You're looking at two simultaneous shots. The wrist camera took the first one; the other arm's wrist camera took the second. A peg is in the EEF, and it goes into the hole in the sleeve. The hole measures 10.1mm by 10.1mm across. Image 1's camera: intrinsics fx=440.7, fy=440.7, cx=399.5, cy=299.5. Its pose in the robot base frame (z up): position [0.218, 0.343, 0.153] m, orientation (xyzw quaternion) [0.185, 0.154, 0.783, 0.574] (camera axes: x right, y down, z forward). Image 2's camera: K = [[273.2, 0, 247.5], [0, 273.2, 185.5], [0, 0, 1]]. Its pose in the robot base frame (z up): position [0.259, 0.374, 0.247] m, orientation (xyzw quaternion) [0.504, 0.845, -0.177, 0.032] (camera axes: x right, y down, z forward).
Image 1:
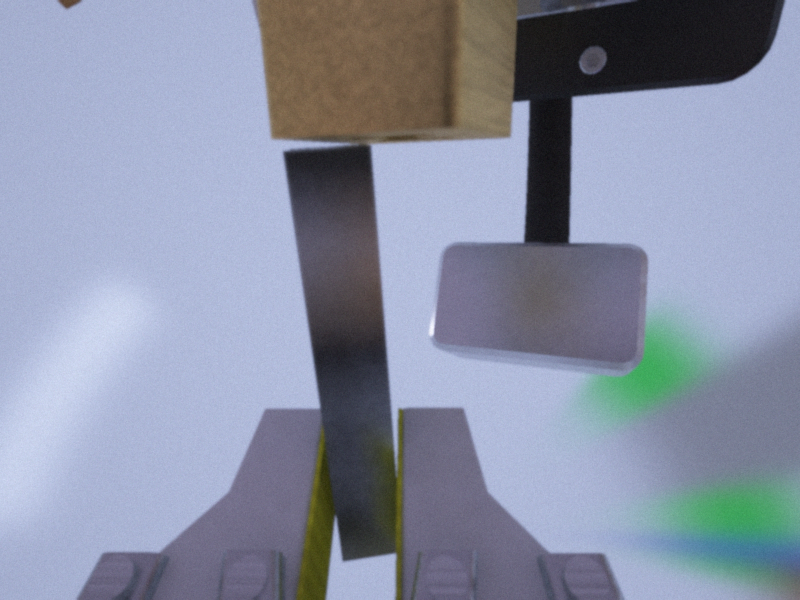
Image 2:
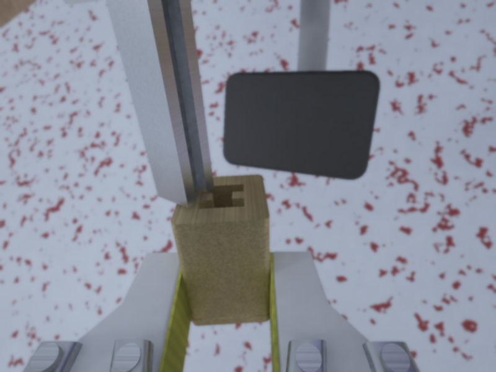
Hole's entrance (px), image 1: (400, 138)
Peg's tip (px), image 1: (328, 147)
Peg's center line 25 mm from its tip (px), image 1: (349, 341)
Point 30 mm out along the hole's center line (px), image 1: (405, 384)
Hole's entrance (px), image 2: (222, 195)
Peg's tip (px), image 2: (186, 191)
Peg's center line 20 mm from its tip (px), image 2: (170, 107)
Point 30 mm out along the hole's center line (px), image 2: (207, 52)
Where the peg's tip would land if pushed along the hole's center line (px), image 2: (187, 194)
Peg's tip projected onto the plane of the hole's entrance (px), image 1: (328, 141)
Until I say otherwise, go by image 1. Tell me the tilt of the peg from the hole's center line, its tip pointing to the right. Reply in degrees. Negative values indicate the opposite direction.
-2
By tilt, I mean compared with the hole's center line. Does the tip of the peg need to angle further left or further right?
Further right
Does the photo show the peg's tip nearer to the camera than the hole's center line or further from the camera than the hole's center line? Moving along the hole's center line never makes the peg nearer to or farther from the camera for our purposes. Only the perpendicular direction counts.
Further
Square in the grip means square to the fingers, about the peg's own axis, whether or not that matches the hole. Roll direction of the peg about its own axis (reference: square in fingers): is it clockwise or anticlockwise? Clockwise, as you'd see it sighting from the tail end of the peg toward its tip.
Clockwise
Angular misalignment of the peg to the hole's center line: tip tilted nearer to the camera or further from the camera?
Nearer
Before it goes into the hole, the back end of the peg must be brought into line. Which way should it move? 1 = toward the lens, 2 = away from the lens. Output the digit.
1
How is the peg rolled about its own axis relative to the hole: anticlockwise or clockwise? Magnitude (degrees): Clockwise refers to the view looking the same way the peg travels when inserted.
33° clockwise
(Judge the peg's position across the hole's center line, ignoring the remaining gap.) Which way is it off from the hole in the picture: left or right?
Left
